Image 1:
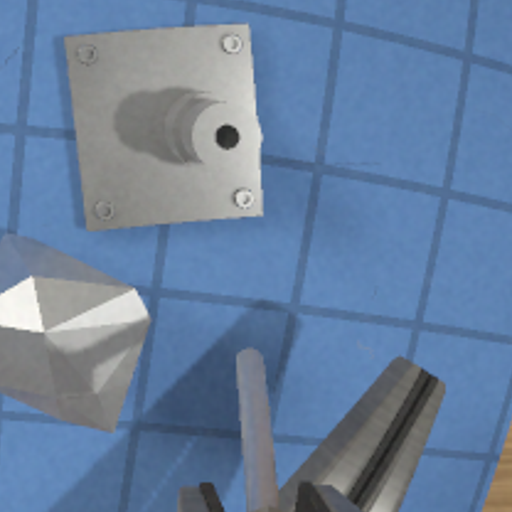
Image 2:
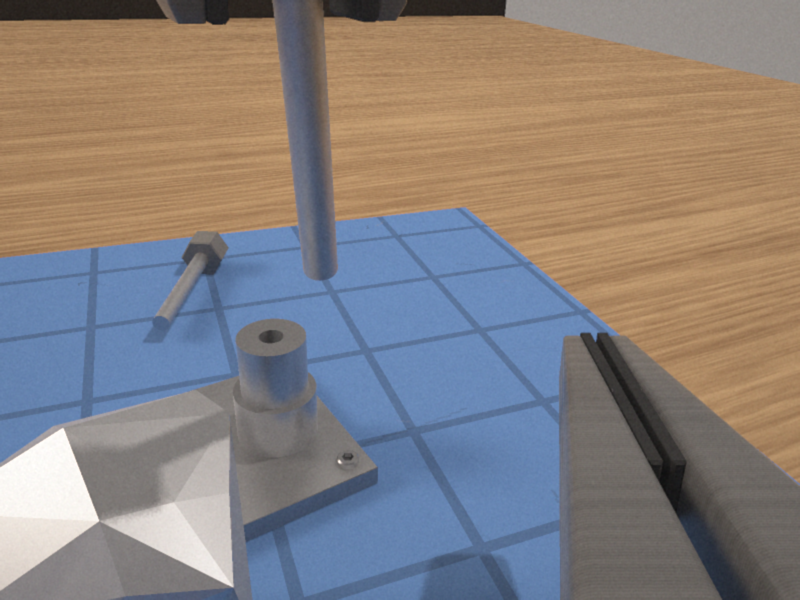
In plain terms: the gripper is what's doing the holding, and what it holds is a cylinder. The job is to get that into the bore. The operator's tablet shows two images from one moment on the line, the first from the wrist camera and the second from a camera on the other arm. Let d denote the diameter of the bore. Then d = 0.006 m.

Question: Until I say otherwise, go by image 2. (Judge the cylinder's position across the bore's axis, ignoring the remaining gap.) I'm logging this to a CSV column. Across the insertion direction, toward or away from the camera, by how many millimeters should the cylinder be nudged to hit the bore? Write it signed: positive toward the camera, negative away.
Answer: -40.8
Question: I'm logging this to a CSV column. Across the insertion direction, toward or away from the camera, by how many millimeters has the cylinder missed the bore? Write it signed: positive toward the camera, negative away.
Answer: 40.8
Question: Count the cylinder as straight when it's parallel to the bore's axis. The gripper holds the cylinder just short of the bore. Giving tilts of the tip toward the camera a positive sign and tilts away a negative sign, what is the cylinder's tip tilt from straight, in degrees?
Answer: -19°
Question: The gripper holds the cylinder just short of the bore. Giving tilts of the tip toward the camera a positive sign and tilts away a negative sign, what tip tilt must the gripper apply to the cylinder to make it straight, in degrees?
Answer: +19°
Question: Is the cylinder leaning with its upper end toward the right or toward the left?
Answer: Its upper end is leaning toward the left.
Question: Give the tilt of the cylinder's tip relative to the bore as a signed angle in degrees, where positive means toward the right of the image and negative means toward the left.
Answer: +3°
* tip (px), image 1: (249, 359)
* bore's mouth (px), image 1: (227, 137)
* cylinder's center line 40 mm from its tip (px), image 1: (262, 502)
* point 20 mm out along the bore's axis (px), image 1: (248, 144)
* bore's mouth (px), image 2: (271, 336)
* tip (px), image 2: (320, 268)
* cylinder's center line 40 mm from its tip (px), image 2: (300, 29)
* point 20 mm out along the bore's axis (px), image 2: (265, 262)
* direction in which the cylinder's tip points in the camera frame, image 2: [-0.04, 0.66, 0.75]
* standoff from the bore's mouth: 38.5 mm
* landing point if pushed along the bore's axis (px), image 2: (325, 447)
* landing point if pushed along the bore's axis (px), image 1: (211, 307)
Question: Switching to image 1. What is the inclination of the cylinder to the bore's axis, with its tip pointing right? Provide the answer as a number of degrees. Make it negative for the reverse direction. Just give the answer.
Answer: 8
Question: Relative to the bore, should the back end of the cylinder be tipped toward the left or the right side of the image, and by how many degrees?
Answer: Toward the right side, 8 degrees
